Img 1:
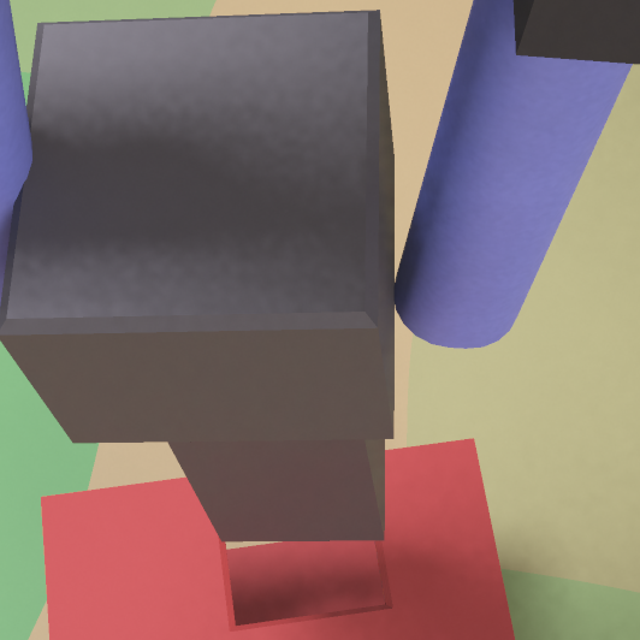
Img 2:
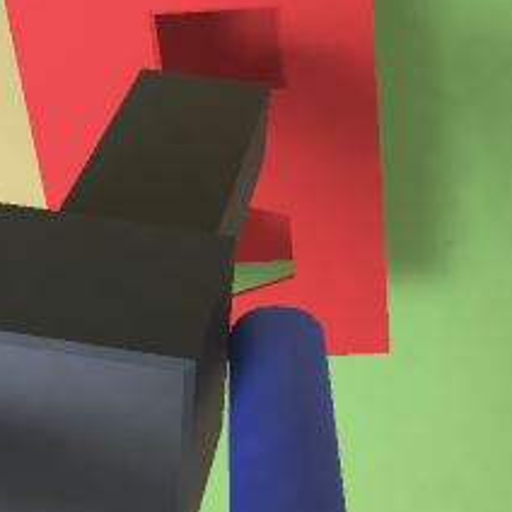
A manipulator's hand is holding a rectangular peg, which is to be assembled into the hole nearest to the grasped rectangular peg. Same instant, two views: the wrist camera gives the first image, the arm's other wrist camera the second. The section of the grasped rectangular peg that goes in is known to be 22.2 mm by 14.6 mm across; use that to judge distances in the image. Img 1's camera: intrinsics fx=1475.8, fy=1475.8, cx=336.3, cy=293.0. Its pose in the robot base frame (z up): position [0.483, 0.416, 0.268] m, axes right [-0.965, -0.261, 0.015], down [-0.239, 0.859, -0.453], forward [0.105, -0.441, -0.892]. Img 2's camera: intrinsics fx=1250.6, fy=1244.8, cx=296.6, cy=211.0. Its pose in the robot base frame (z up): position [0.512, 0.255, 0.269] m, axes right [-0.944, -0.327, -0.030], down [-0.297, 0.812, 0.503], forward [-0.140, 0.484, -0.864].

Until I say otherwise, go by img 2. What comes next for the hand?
Tilt the rectangular peg's tail end 5.6° to the right, pivoting on its tip. Twist it 9.6° anticlockwise, as seen from its tail end. Shift the rectangular peg 1 mm further from the camera. Then guide it straight in.

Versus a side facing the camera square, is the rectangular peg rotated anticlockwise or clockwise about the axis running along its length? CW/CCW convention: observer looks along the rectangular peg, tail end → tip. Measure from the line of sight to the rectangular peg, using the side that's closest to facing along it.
Anticlockwise
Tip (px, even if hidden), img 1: [305, 492]
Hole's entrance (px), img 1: [303, 564]
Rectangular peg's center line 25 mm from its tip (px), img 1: [283, 427]
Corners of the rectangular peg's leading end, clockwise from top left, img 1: [236, 451], [376, 449], [376, 534], [232, 535]
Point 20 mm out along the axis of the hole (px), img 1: [303, 524]
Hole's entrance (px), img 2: [218, 50]
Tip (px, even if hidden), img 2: [205, 111]
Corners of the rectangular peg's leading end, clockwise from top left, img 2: [150, 72], [264, 87], [259, 150], [148, 134]
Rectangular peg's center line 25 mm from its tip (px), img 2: [174, 181]
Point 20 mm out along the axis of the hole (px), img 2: [208, 93]
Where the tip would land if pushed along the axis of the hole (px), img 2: [219, 44]
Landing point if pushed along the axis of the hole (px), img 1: [305, 556]
